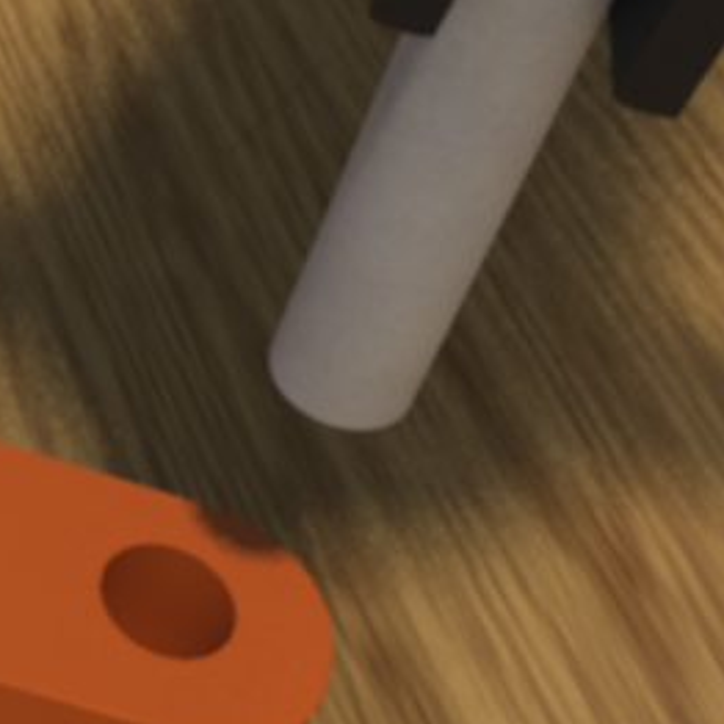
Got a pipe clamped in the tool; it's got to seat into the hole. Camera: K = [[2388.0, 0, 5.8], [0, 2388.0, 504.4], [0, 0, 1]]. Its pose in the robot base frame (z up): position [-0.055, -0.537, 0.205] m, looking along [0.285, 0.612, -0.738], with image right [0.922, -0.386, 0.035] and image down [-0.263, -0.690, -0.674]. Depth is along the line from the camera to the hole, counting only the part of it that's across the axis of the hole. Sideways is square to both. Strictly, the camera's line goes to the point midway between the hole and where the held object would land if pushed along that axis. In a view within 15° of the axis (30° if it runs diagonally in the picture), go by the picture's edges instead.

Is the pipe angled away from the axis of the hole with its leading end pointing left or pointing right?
Right

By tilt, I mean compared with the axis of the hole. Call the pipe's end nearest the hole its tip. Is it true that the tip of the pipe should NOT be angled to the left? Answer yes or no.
no

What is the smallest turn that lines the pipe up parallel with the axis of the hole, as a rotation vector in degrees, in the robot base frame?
[2, 5, 0]

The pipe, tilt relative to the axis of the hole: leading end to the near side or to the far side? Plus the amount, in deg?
2° to the far side

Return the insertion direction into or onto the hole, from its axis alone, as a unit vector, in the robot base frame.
[-0.22, 0.13, -0.97]

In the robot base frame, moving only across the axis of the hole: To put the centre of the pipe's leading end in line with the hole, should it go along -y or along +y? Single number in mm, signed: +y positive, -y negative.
1.4

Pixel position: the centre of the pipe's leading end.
(341, 372)

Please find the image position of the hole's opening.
(168, 600)

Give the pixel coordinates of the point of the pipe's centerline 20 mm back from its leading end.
(426, 188)

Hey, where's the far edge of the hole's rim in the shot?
(194, 556)

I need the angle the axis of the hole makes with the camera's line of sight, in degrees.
43

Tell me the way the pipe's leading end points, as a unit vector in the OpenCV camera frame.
[-0.20, 0.63, 0.75]

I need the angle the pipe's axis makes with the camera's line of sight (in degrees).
47

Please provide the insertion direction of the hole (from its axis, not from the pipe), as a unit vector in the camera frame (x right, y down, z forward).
[-0.28, 0.62, 0.73]

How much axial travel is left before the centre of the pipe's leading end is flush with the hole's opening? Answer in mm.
31.8 mm

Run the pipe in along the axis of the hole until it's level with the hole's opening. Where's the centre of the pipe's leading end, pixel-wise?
(203, 609)
